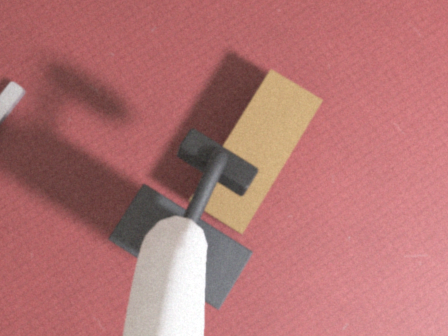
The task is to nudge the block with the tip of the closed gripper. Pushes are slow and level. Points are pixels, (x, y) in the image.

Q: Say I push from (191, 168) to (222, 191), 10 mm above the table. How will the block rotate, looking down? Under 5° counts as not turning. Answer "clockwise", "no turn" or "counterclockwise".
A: counterclockwise
